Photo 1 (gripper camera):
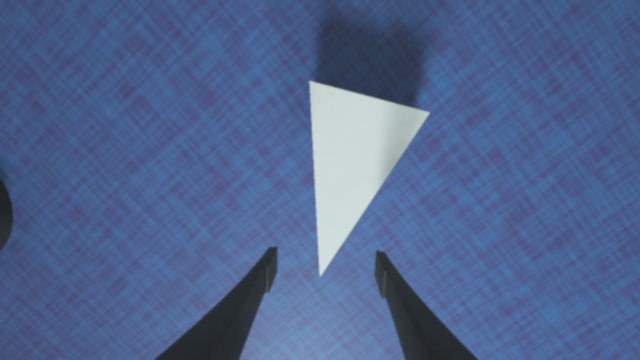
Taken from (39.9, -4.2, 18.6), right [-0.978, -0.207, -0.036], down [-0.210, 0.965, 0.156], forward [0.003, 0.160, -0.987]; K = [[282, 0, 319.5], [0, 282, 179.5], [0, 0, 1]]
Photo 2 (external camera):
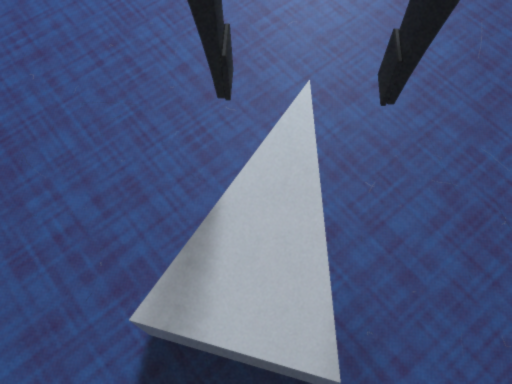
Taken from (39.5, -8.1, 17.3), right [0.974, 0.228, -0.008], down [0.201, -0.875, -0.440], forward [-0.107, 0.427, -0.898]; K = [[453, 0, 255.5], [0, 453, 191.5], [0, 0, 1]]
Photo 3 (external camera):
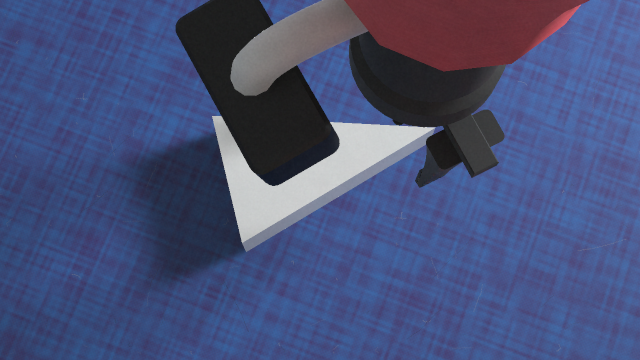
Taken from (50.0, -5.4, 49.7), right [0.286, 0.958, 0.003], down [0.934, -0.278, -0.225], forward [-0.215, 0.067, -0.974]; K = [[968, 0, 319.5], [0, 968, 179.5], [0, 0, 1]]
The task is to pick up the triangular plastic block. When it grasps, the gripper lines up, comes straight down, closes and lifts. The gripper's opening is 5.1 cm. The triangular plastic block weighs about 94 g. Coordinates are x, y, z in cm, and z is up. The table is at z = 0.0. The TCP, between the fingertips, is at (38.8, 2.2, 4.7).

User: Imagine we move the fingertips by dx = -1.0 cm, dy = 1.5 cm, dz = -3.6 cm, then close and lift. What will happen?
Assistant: It's held firmly, and lifts cleanly.
